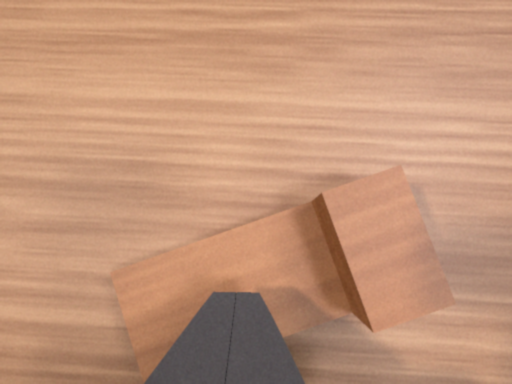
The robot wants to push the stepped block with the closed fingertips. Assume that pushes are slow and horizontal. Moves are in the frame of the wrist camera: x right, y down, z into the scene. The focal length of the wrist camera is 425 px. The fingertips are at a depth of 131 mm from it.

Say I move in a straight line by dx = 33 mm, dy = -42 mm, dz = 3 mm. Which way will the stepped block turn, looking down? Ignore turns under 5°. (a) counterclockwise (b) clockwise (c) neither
b

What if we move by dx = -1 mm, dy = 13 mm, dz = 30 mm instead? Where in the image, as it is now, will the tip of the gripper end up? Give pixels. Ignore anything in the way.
(237, 314)

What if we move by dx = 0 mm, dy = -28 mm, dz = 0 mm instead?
(237, 211)
